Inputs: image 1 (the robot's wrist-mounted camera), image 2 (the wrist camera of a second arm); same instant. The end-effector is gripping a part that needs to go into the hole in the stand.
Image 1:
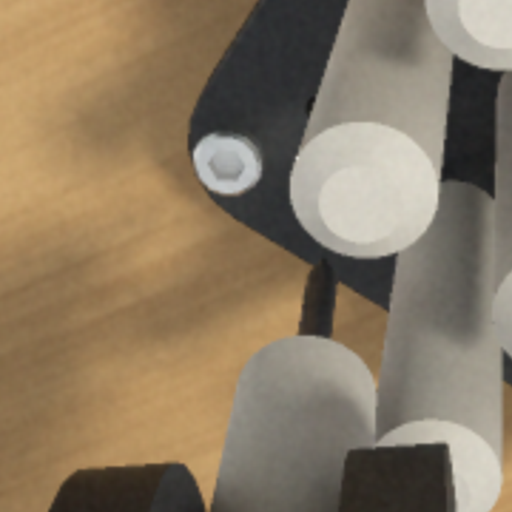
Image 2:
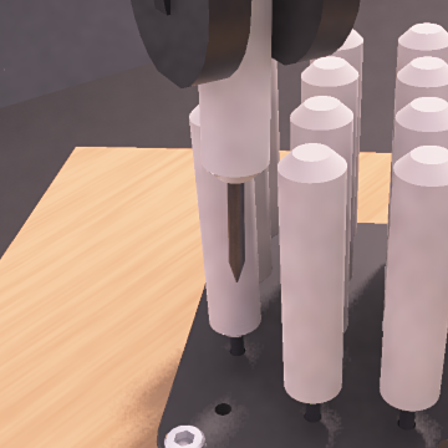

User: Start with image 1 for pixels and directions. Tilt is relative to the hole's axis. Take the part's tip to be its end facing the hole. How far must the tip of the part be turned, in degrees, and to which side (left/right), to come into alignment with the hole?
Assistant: 2.9 degrees, right
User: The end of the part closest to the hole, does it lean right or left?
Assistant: It leans left.
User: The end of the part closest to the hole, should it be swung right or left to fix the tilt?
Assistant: It should be swung right.
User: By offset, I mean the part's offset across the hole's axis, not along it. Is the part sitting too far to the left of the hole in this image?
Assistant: No
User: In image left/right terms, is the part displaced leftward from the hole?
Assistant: No
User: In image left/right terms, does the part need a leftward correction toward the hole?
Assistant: Yes
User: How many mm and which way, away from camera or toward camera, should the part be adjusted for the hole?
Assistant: 1.1 mm toward the camera.
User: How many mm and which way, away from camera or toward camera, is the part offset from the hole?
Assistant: 1.1 mm away from the camera.
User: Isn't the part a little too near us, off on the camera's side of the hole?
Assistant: No
